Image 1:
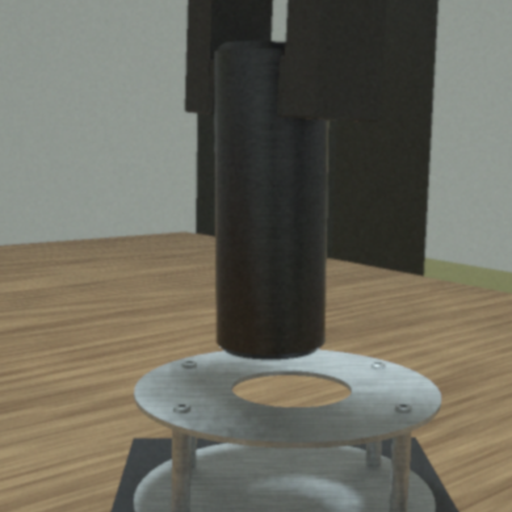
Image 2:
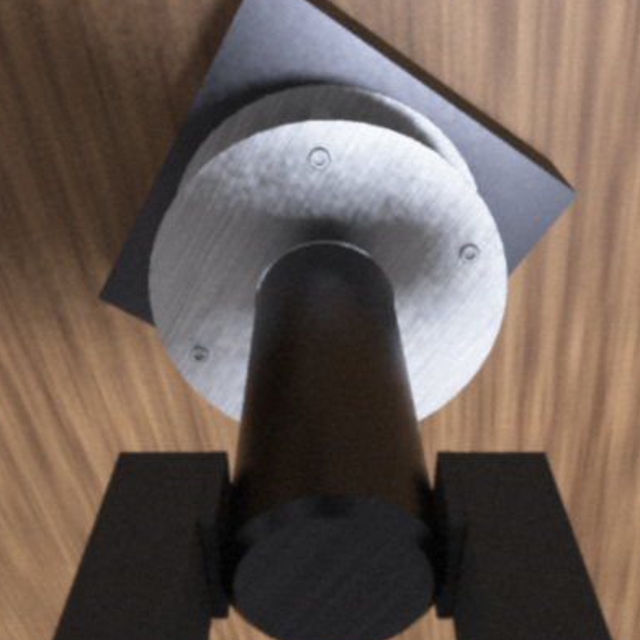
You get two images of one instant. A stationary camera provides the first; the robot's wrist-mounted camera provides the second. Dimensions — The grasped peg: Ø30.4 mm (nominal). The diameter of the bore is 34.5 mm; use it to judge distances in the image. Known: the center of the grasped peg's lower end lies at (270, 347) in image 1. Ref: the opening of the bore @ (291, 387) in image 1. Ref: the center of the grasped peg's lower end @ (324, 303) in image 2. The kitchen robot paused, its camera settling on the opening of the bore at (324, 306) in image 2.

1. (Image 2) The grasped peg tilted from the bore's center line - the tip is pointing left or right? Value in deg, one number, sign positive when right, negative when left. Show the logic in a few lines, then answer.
Tip at (324, 303)
50 mm back along its center line: (329, 440)
If it were straight, that would be at (325, 444)
The difference has a component of 3.9 px right
At about 5.93 px/mm, that's 3.9 / 5.93 = 0.7 mm
Its rear end leans asin(0.7 / 50) = 1° that way, so its tip points left
Answer: -1
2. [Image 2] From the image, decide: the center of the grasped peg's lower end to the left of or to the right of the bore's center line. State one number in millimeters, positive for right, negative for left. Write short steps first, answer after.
Tip at (324, 303), bore at (324, 306)
Gap along the axis ≈ 12.9 mm
Pushed straight in, it lands at (324, 278)
Its miss has a component of 0.0 px left
Scale that way ≈ 4.13 px/mm
Offset = 0.0 / 4.13 = 0.0 mm
Answer: 0.0
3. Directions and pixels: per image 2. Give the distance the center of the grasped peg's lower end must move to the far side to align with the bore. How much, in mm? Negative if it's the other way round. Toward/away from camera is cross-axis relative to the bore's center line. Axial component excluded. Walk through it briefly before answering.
Image 2: tip at (324, 303), bore at (324, 306)
Image 1: tip at (270, 347), bore at (291, 387)
Let g be the gap along the axis, d the offset away from image 2's camera, and s the offset to the right in image 2
s ≈ 0.0 mm
In image 2 it looks -0.7 mm out along the axis: 0.47 g + 0.88 d = -0.7
In image 1 it looks 10.9 mm out along the axis: 0.95 g + 0.18 d + 0.24 s = 10.9
Solving: g = 12.9 mm, d = -7.7 mm
Answer: 7.7
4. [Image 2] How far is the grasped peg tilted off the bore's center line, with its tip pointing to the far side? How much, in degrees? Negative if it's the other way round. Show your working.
If it were straight, the grasped peg would be seen about 28° from end-on
It's seen about 27° from end-on
Its rear end leans 28 - 27 = 1° to the near side, so its tip points to the far side
Answer: 1
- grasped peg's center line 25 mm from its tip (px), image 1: (271, 258)
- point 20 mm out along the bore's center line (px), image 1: (294, 319)
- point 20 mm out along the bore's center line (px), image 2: (325, 349)
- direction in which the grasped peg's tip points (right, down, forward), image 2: [-0.02, -0.58, 0.81]
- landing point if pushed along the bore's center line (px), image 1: (269, 392)
